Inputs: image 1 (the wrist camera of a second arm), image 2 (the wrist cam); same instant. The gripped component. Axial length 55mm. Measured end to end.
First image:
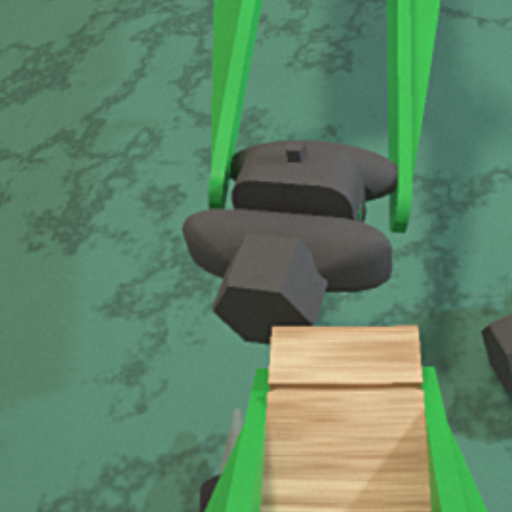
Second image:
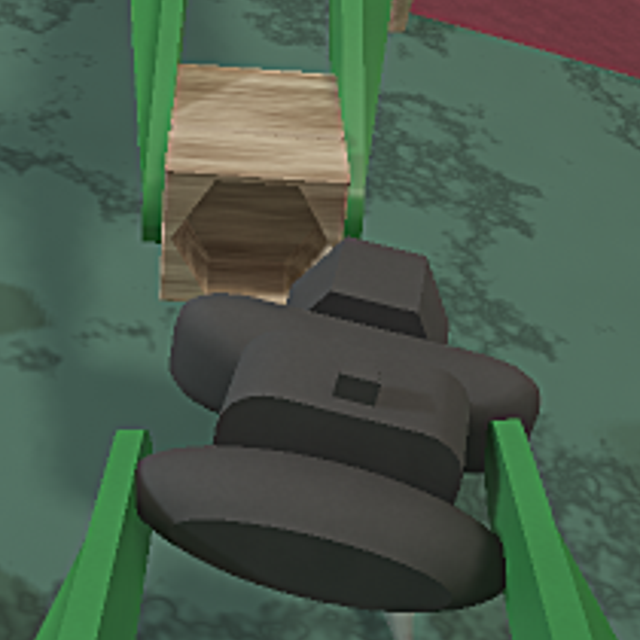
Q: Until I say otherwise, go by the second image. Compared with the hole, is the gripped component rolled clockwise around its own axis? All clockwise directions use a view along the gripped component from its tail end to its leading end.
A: yes

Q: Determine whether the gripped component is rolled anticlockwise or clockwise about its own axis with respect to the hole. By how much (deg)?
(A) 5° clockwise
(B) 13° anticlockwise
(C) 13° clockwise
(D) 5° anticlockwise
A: A
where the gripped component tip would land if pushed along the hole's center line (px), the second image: (366, 257)
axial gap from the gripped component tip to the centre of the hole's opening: 12 mm
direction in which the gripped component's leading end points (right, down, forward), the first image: [-0.21, 0.68, -0.70]
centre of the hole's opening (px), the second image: (251, 243)

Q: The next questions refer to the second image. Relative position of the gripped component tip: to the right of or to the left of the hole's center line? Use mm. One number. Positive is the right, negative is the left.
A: 18

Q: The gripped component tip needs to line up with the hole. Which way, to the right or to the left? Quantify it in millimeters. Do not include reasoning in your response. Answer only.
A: left, 18 mm
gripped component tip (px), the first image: (261, 318)
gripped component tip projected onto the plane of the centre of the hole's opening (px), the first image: (258, 362)
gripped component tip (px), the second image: (372, 299)
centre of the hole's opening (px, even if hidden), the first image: (345, 360)
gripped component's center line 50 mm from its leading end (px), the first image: (313, 168)

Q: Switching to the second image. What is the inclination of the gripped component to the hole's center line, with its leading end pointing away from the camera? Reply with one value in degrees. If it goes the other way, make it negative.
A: 1

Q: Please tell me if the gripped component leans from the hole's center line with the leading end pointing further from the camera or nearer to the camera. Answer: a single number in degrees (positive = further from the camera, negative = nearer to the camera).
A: 1
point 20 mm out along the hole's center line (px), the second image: (251, 319)
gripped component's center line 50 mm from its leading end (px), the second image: (317, 537)

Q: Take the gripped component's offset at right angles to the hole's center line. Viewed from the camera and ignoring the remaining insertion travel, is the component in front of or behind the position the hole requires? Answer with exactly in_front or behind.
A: behind

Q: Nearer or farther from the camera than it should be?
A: farther

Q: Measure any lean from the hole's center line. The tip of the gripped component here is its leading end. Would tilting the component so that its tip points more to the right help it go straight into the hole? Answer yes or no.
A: no

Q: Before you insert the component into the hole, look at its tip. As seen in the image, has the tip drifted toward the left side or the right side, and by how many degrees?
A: The right side, 12 degrees
